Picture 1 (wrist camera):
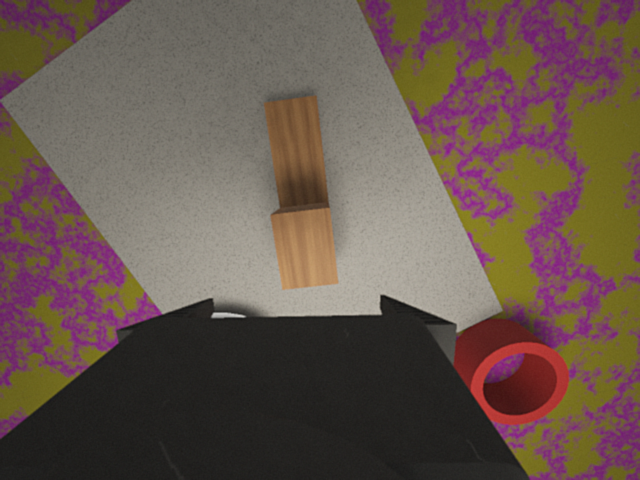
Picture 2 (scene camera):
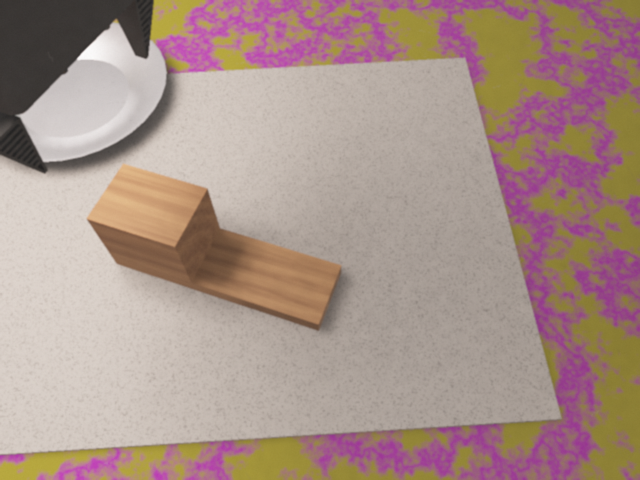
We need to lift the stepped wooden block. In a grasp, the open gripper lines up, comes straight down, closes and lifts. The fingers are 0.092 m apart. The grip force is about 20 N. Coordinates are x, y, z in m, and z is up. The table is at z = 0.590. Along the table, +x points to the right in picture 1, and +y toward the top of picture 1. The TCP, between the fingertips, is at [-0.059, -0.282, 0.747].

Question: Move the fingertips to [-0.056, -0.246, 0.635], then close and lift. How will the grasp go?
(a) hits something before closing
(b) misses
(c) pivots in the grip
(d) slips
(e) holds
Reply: e

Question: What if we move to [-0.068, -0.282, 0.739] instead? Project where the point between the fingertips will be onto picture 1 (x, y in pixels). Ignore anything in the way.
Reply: [282, 297]

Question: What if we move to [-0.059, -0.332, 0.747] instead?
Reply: [298, 381]
